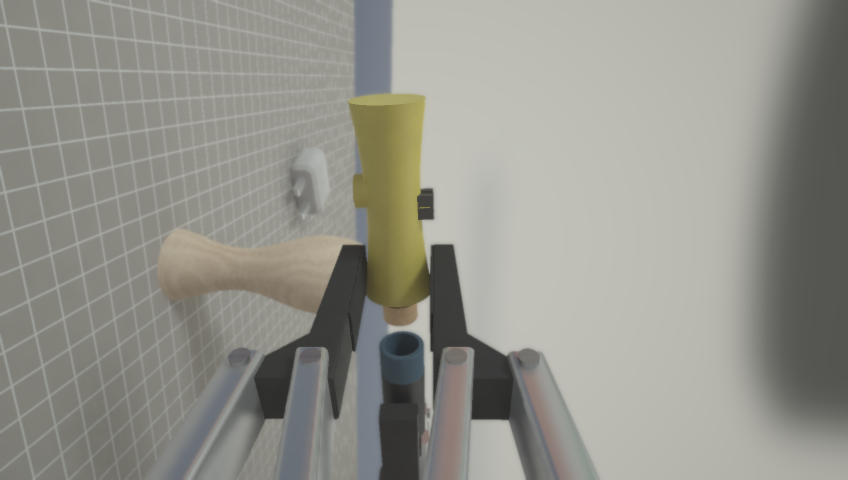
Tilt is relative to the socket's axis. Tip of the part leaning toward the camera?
Yes
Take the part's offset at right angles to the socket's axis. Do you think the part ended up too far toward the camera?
Yes
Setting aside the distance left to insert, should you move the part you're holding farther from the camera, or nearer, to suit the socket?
Farther
